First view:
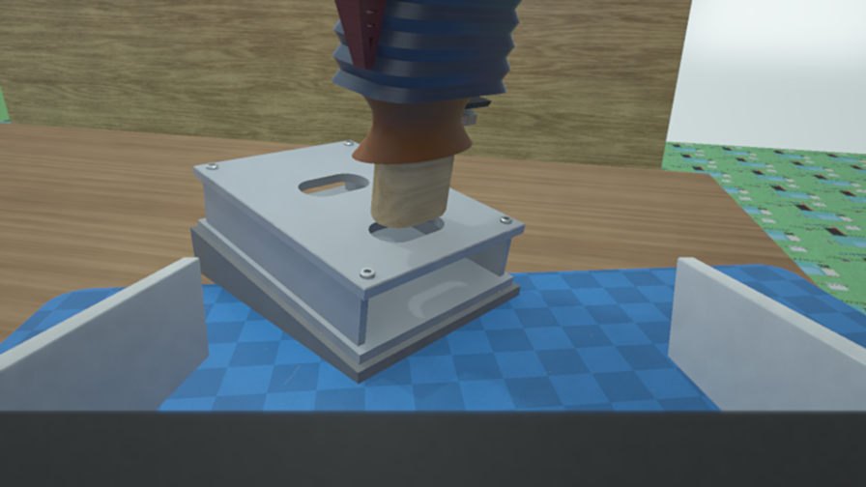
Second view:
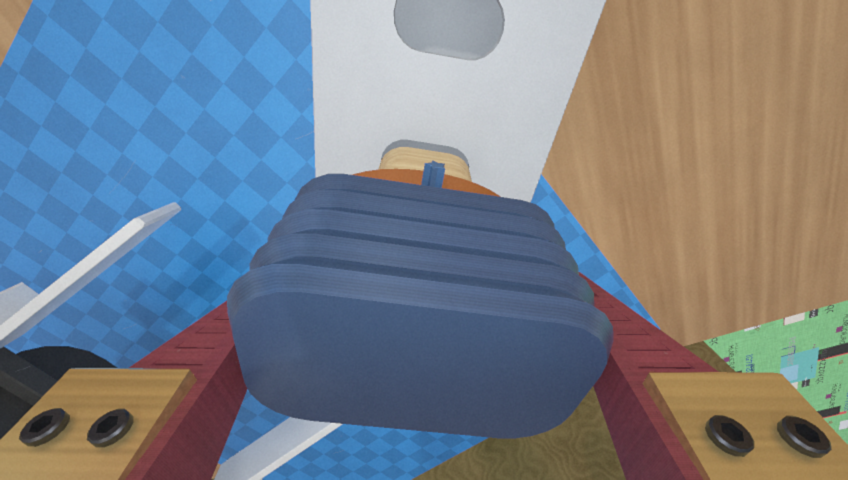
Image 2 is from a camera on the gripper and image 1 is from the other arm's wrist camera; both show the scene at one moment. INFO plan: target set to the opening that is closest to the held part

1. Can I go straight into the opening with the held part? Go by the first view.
Yes. It's lined up and straight, so slide it straight in.

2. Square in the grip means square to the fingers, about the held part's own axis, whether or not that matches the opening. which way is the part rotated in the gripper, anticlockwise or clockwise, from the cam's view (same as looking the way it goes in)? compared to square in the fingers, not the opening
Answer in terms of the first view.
clockwise

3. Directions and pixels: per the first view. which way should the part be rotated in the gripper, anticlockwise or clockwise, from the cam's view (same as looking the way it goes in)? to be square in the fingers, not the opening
anticlockwise

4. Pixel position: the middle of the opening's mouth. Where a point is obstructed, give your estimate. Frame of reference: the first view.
[407, 226]

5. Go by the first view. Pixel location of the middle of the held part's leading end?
[409, 213]

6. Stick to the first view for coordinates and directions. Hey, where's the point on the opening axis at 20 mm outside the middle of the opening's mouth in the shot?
[413, 174]

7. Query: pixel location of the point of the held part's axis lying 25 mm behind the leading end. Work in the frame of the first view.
[416, 146]

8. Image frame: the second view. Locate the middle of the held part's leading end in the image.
[424, 172]

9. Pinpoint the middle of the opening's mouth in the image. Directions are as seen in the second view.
[425, 167]

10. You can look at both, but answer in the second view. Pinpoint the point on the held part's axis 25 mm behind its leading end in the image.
[423, 208]

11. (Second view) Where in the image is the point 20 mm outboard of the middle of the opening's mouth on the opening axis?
[424, 192]

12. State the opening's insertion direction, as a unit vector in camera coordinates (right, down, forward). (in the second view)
[0.02, -0.56, 0.83]

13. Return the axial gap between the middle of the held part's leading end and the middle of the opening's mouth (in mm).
5

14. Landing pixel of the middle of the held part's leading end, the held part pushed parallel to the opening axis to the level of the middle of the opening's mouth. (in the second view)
[425, 167]

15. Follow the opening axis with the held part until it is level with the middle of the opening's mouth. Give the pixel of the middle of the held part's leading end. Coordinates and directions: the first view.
[407, 226]
